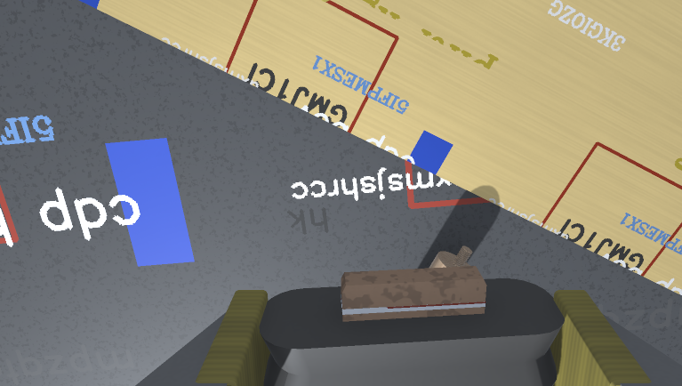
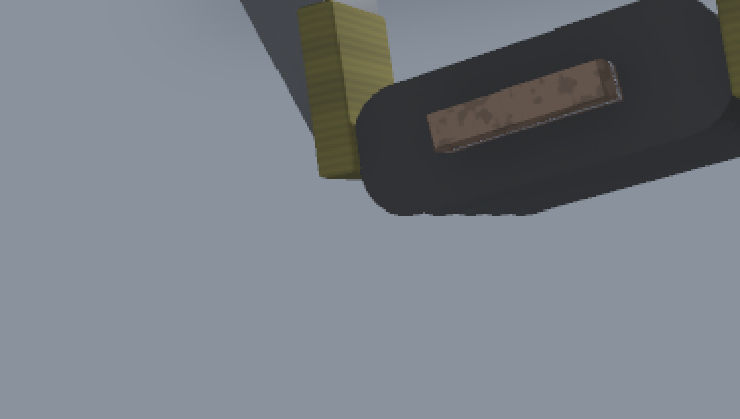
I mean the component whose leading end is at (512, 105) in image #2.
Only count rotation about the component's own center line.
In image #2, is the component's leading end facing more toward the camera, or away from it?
Toward
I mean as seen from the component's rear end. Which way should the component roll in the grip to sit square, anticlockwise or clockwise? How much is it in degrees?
5.7 degrees anticlockwise
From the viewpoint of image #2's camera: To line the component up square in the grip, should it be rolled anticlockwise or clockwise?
Clockwise
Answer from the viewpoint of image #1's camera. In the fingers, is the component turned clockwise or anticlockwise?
Anticlockwise
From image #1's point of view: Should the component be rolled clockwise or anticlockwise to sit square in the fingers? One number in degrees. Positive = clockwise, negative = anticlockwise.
5.7
